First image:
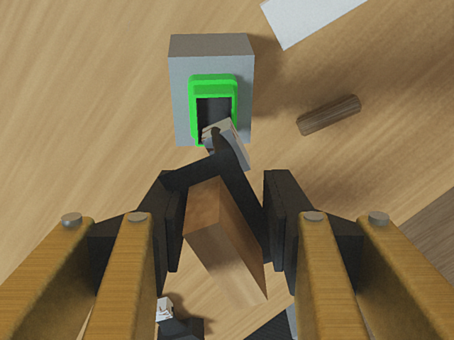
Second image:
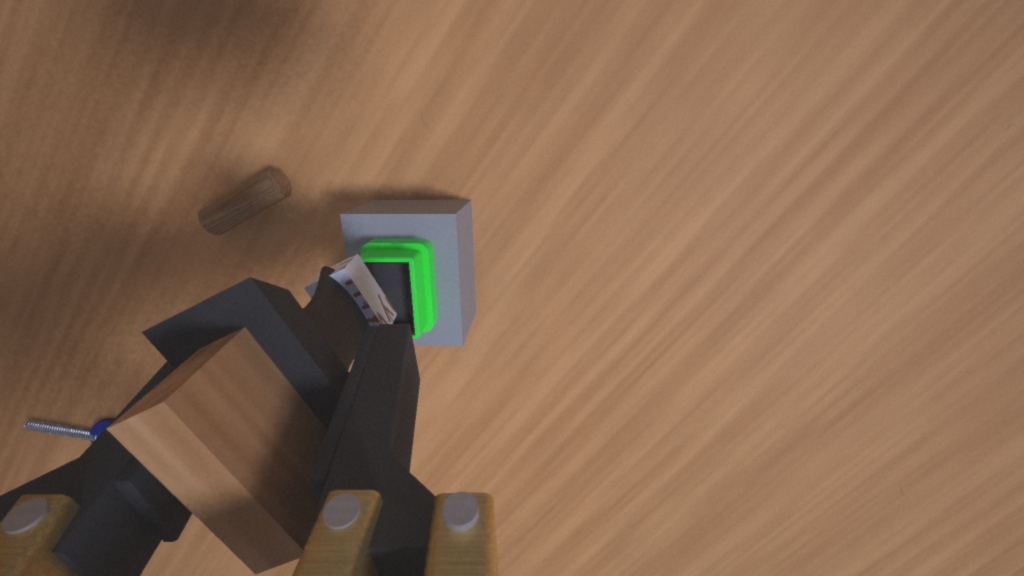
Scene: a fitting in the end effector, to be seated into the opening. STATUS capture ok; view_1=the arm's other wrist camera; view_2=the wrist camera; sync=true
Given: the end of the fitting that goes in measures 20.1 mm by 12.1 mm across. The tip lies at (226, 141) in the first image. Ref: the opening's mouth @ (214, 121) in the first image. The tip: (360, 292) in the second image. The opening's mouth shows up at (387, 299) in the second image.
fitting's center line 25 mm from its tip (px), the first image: (226, 173)
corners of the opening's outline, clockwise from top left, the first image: (197, 99), (230, 98), (229, 142), (199, 143)
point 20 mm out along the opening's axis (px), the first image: (217, 147)
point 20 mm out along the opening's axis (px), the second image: (362, 325)
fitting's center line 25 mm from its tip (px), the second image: (328, 336)
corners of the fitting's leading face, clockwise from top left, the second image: (323, 271), (358, 254), (395, 311), (361, 327)
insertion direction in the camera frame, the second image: [0.07, -0.31, 0.95]
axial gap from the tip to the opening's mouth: 8.2 mm
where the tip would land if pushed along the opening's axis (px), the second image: (370, 283)
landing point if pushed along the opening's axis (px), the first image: (225, 131)
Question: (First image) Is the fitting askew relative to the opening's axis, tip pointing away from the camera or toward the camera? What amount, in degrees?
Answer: away, 5°
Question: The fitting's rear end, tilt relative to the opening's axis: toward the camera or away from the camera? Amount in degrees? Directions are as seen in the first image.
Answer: toward, 5°
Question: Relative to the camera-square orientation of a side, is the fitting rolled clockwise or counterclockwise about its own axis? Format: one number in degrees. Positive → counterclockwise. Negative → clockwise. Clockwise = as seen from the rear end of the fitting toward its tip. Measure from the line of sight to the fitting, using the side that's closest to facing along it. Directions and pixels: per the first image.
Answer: +24
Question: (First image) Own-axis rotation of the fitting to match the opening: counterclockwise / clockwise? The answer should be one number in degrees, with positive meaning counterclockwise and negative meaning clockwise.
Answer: -25
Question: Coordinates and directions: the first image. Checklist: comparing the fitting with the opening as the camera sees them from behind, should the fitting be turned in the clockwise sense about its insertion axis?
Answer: Yes
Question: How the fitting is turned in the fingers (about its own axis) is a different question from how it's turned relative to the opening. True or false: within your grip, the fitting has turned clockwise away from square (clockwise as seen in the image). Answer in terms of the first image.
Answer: False
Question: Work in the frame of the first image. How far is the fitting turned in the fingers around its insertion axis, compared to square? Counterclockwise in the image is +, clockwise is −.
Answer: 25°
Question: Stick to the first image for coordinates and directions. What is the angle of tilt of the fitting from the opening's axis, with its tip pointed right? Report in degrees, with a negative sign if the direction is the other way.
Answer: +4
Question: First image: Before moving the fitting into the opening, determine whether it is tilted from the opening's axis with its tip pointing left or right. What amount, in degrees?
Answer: right, 4°
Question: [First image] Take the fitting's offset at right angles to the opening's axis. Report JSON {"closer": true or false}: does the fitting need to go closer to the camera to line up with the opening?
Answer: {"closer": true}
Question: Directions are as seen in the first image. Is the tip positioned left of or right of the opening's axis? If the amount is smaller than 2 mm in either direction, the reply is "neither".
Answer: right
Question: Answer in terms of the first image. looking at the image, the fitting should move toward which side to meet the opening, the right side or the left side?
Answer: the left side
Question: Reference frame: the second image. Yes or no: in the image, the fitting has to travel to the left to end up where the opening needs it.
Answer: No
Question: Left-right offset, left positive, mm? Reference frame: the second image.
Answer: 4.7 mm
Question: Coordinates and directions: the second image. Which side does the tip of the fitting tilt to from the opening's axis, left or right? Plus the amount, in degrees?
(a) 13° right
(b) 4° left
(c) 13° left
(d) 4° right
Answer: b
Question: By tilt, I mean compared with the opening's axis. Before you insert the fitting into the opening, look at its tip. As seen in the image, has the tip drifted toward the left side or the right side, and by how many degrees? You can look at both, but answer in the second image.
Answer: The left side, 4 degrees
